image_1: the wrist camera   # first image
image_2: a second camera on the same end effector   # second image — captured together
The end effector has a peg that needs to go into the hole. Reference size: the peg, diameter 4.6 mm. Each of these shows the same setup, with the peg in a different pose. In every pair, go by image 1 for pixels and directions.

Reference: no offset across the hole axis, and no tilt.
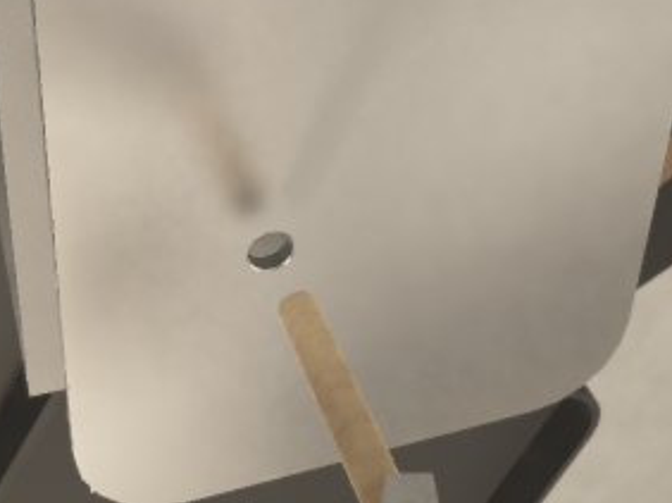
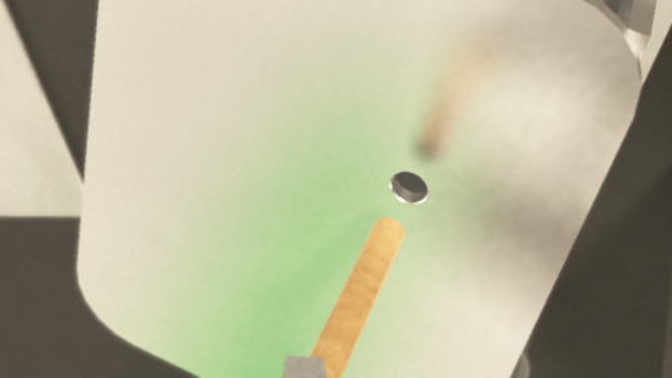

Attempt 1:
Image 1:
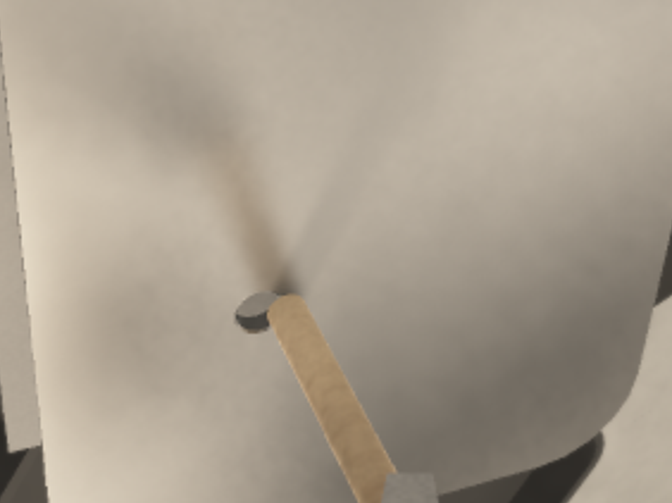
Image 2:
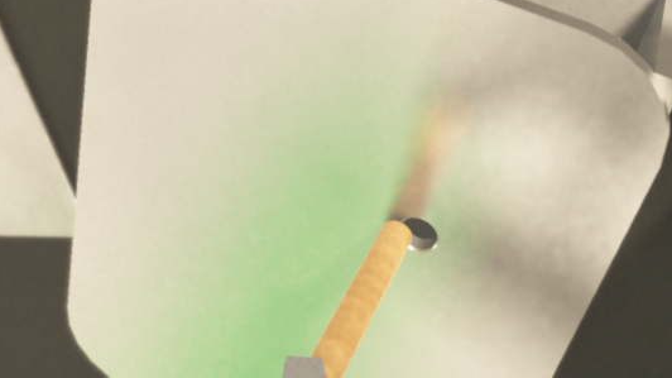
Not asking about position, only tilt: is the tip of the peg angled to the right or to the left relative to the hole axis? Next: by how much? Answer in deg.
Left, 2 degrees

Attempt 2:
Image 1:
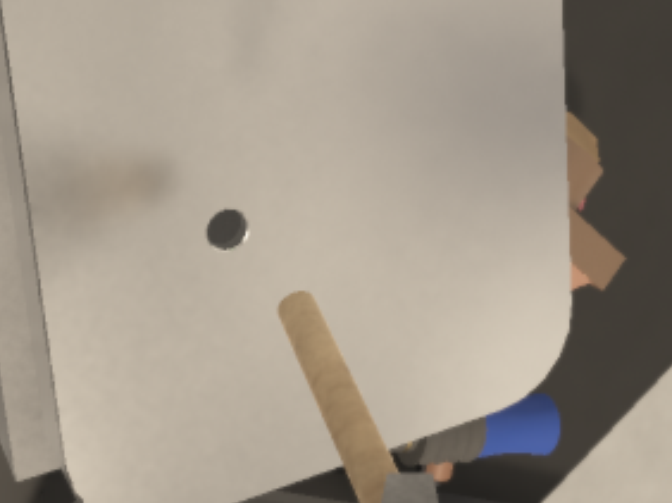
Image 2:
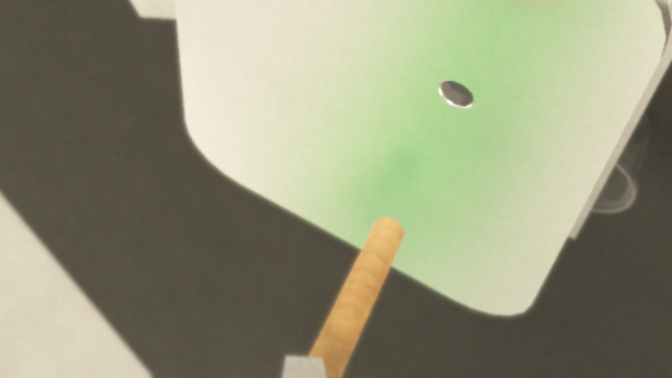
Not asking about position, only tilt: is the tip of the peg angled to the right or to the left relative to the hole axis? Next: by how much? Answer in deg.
Right, 5 degrees
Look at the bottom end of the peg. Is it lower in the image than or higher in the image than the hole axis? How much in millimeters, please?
0 mm

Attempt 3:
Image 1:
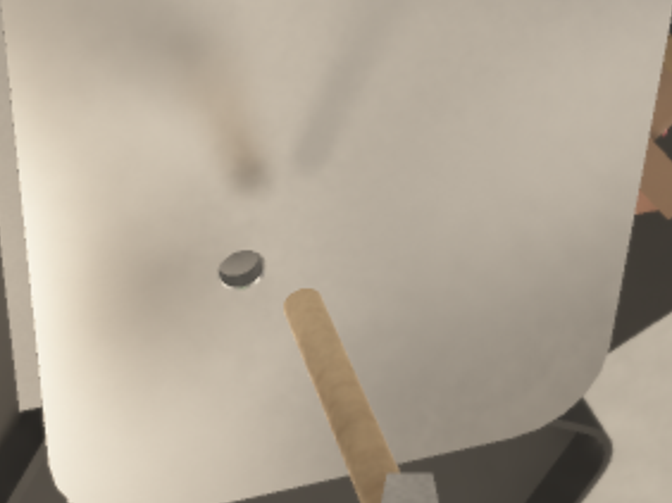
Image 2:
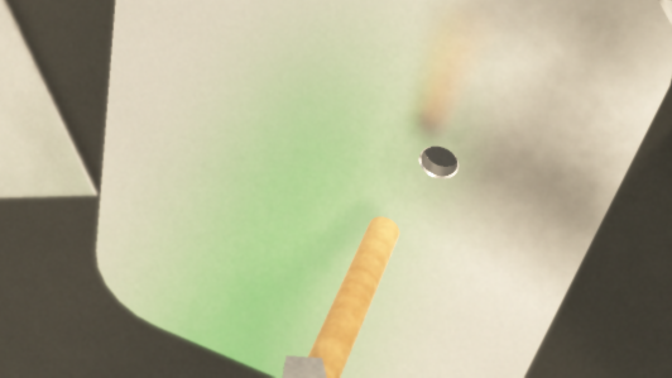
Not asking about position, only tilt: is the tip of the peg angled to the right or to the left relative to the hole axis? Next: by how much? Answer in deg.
Left, 1 degree
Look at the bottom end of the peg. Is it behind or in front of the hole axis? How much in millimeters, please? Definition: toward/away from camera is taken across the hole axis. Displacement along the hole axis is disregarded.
In front, 3 mm
